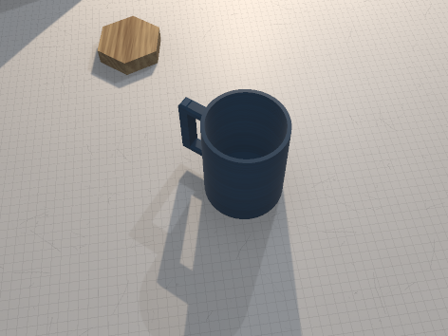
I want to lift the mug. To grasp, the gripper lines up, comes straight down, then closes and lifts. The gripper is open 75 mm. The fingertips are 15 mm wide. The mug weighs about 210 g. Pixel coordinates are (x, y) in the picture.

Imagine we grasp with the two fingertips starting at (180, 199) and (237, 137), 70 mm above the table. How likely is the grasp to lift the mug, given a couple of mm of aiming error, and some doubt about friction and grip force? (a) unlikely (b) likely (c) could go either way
b
